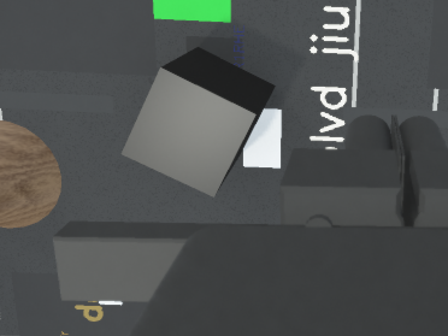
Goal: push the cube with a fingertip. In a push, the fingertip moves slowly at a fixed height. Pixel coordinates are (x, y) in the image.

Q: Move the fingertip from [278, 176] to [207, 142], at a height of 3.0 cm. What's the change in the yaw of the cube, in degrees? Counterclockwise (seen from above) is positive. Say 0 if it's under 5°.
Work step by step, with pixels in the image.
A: In the image, it goes mostly left.
The center of mass is at [205, 116].
The push's line passes below the center of mass.
Pushing left, below the center of mass, turns it clockwise.
Answer: -27
